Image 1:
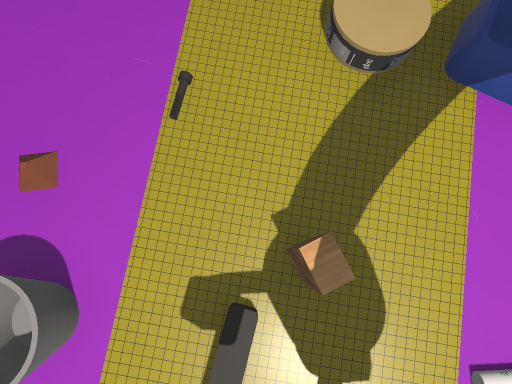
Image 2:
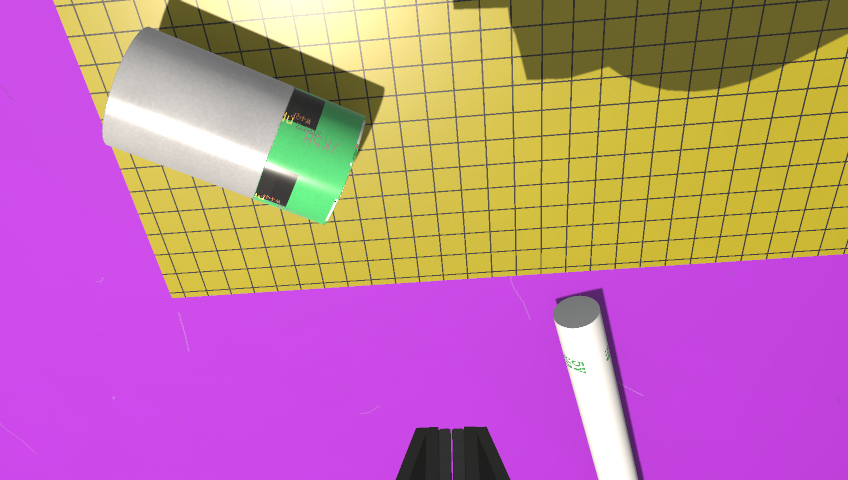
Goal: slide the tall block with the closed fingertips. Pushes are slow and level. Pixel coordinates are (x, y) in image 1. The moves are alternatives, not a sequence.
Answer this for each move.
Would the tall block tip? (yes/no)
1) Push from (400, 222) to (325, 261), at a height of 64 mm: yes
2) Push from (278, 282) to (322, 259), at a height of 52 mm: yes
